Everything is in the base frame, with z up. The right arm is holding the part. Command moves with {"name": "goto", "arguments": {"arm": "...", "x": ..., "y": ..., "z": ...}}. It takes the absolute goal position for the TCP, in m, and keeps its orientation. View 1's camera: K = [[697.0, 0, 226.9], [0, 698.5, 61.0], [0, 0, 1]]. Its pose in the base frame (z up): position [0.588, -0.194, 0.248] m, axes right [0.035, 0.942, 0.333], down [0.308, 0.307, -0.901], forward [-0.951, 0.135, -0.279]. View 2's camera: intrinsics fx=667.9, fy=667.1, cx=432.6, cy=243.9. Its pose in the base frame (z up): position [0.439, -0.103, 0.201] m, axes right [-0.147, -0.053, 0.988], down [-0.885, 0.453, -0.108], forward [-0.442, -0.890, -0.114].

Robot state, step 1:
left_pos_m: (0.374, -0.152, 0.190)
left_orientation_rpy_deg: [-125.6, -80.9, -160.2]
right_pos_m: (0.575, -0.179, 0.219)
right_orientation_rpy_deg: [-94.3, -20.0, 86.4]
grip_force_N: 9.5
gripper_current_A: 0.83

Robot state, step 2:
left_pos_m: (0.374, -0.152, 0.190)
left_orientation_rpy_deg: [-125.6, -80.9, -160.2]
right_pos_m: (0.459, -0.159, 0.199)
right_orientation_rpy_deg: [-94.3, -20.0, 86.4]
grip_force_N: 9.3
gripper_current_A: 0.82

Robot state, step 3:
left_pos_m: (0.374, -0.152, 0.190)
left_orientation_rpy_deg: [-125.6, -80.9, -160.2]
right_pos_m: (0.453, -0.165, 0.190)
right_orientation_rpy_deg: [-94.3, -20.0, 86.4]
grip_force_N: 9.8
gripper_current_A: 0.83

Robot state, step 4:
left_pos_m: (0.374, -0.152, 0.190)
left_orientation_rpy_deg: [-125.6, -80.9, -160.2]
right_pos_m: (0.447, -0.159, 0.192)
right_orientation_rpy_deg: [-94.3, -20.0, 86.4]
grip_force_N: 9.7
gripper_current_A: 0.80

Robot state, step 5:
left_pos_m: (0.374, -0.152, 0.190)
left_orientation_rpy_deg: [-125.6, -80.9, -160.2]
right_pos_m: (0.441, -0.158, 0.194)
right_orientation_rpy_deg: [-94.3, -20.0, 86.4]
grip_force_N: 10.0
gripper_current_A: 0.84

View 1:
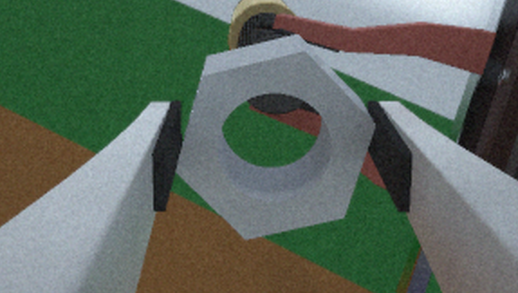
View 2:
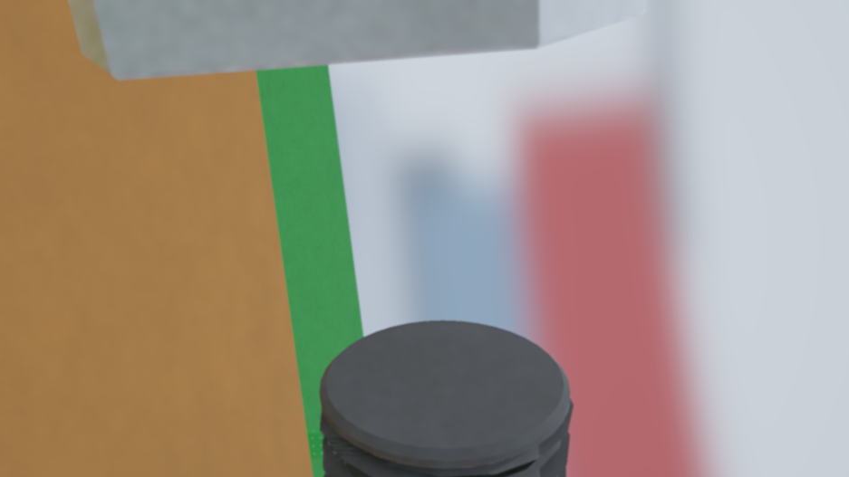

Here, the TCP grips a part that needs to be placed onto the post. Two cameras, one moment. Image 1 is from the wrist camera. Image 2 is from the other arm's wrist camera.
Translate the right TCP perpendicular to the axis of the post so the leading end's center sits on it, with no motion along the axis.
{"name": "goto", "arguments": {"arm": "right", "x": 0.440, "y": -0.157, "z": 0.201}}
